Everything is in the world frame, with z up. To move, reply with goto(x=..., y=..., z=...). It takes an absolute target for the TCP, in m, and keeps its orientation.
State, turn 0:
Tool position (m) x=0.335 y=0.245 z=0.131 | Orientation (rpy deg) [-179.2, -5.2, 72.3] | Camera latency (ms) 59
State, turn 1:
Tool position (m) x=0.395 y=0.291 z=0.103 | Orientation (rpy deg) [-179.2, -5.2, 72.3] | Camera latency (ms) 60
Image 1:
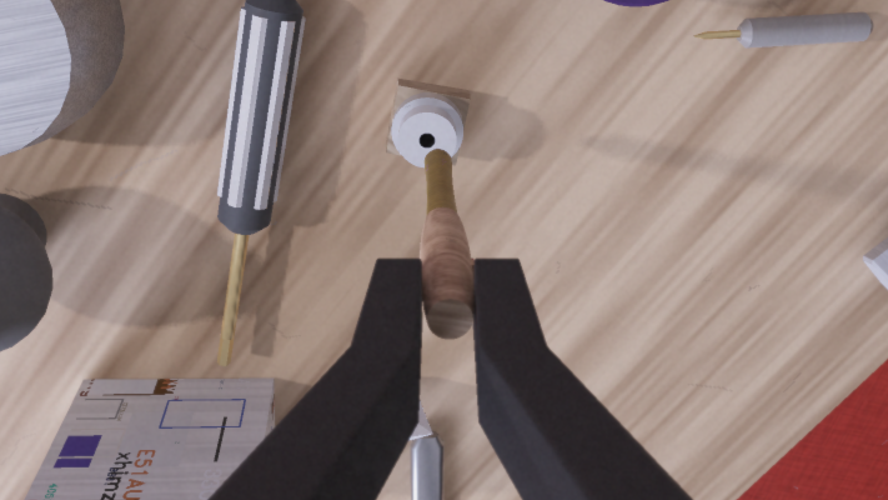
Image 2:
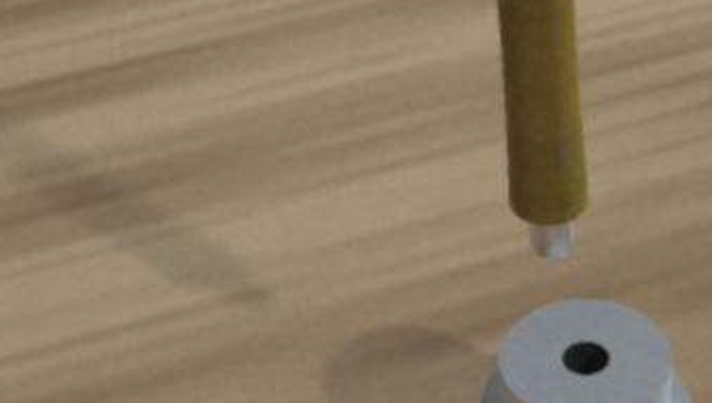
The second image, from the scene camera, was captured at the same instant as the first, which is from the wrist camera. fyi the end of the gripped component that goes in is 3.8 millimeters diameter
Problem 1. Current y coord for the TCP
0.291
